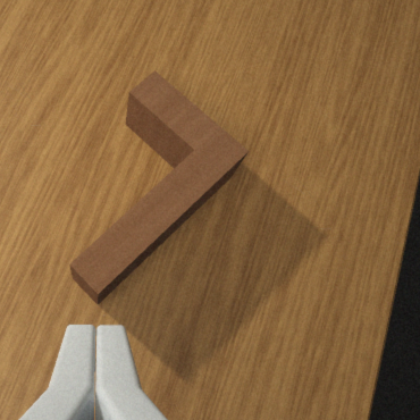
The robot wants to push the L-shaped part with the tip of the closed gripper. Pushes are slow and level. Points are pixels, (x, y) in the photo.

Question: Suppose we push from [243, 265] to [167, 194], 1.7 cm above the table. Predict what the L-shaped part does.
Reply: It slides along with almost no turn.
